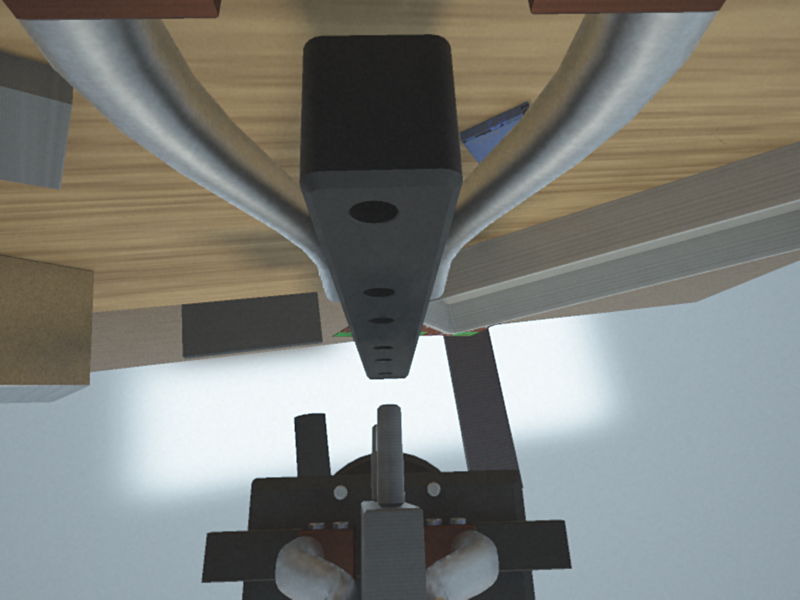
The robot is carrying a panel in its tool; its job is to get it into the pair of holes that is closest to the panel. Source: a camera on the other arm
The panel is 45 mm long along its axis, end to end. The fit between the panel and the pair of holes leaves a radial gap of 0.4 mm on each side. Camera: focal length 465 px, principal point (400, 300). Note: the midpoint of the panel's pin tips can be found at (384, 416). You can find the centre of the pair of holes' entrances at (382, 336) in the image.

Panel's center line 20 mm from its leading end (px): (386, 529)
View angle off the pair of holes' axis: 77°
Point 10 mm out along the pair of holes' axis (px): (383, 381)
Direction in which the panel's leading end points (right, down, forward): [-0.03, -0.93, 0.37]
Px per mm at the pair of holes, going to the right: 4.4
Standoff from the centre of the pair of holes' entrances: 18 mm
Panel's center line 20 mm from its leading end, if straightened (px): (387, 528)
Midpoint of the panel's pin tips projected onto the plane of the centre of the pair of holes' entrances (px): (381, 327)
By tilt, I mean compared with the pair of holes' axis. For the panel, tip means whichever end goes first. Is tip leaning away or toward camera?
away
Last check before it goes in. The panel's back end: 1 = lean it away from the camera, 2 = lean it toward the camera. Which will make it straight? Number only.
1
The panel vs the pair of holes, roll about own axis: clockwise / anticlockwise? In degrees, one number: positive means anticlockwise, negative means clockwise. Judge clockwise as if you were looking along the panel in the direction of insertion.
-4
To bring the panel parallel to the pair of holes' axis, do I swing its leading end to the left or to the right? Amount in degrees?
1° left
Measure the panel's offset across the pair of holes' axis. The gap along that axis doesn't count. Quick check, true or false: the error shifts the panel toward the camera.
True
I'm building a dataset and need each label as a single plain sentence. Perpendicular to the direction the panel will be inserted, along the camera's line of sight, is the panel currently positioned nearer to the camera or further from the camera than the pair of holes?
It is positioned nearer to the camera.
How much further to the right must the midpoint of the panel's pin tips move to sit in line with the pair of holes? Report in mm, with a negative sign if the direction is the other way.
0
